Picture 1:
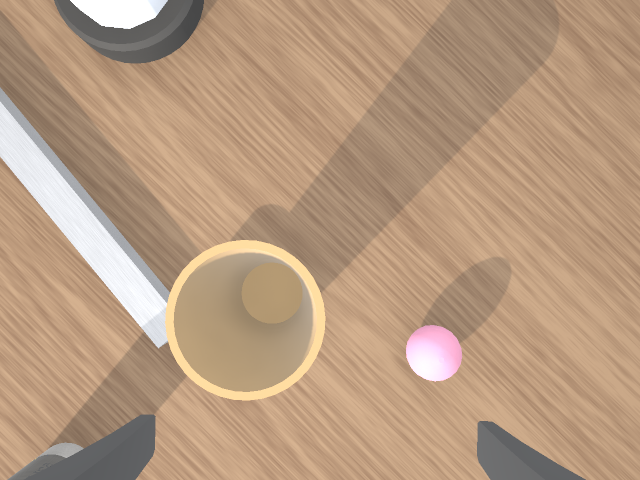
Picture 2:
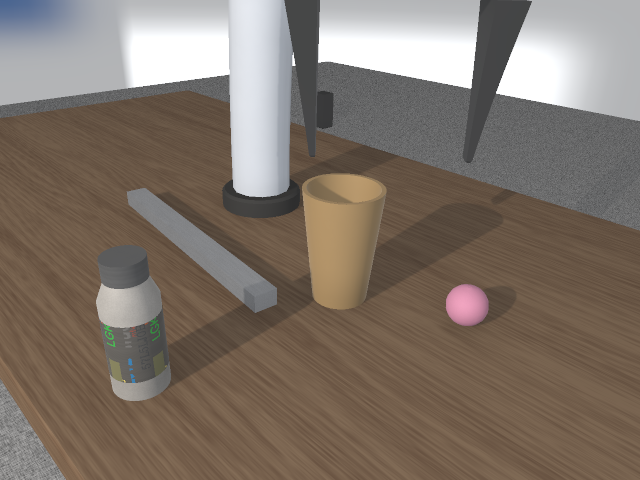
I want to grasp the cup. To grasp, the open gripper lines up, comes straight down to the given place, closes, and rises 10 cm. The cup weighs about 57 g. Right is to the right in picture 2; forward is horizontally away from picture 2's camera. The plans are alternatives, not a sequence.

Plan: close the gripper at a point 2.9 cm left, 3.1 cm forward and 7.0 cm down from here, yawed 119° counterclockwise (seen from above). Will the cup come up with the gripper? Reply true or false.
true

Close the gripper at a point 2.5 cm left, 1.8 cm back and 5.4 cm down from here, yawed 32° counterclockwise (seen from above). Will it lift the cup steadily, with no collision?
No.

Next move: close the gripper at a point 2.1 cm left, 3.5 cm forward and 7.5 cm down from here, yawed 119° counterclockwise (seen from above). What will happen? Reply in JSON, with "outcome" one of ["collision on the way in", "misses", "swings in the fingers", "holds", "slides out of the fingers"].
{"outcome": "holds"}
